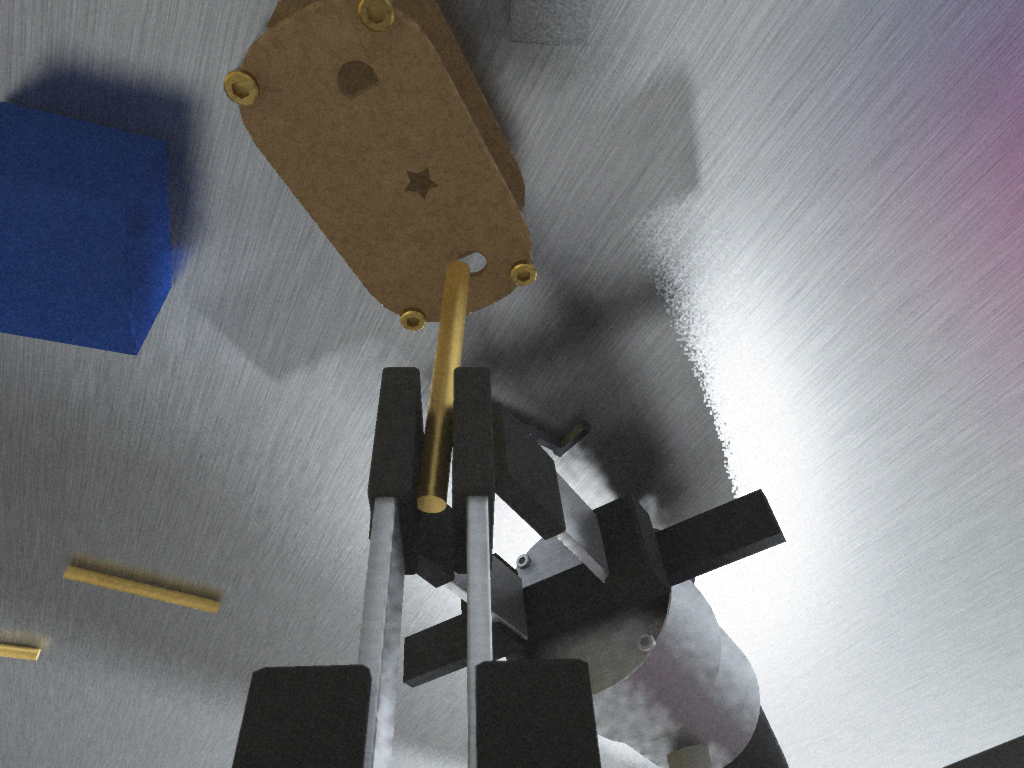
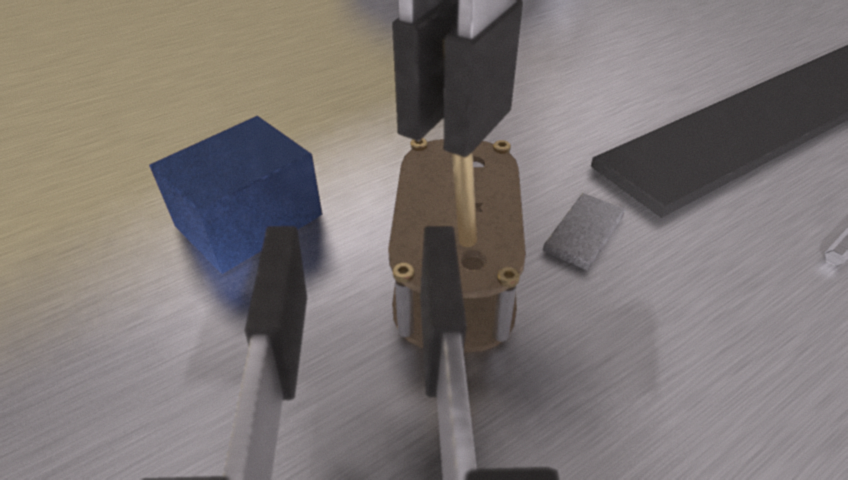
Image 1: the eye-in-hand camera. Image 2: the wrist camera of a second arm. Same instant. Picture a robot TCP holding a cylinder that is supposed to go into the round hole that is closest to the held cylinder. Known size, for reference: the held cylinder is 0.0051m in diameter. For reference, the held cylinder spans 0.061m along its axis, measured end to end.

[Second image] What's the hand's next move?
Swing the cylinder's rear end 5 deg right, pivoting on its tip. Shift the cylinder 1.8 mm right and 3.1 mm toward the camera. Then push it straight in.
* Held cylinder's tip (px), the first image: [458, 269]
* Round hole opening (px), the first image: [471, 265]
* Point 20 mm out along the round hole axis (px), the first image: [472, 320]
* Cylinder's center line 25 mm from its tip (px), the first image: [449, 349]
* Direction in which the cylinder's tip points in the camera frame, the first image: [0.02, -0.73, 0.68]
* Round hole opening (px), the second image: [472, 259]
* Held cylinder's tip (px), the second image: [467, 240]
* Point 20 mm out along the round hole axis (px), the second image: [476, 207]
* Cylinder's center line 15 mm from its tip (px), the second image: [465, 201]
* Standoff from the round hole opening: 4.6 mm
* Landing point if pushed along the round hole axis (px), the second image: [467, 251]
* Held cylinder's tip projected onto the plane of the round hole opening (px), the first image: [458, 258]

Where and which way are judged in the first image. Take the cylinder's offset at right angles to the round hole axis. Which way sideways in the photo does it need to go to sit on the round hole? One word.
right

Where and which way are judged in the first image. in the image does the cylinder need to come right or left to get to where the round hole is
right
